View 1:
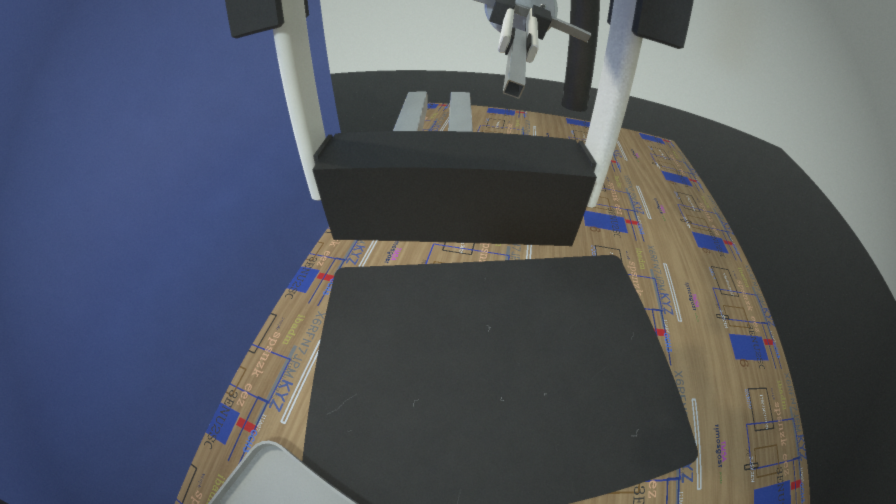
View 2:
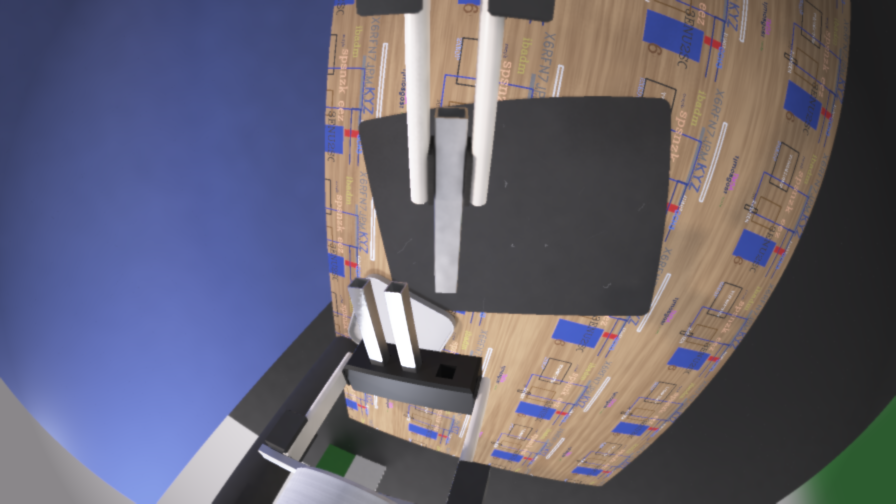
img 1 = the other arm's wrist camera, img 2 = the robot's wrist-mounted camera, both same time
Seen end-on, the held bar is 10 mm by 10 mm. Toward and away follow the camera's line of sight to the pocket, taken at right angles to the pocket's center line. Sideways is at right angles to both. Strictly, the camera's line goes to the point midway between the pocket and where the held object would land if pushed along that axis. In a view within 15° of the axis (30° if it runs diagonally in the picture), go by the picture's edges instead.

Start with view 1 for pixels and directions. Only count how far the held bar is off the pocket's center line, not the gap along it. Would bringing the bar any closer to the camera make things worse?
Yes
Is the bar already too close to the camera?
Yes
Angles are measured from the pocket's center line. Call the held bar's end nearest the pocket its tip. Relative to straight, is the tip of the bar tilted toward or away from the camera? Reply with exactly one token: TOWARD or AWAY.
AWAY
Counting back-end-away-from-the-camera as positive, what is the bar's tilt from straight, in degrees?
-9 degrees
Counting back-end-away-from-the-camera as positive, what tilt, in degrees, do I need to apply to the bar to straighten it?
9 degrees
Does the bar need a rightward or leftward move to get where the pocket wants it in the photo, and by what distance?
Leftward, 9 mm
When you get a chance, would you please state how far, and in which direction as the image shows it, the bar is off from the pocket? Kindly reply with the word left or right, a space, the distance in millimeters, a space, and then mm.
right 9 mm
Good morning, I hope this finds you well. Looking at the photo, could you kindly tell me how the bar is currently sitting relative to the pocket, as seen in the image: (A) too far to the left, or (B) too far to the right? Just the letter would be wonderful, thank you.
B
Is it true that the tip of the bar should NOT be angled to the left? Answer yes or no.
yes
